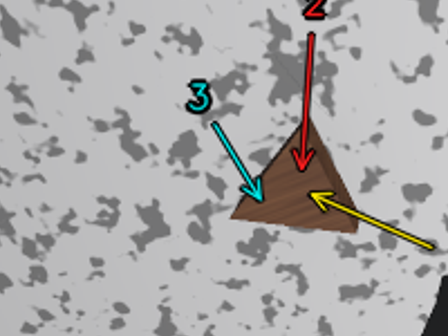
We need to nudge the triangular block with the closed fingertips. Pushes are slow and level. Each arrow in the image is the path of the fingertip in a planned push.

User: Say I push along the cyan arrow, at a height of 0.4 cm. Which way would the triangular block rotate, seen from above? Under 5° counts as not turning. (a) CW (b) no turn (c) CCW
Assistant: c
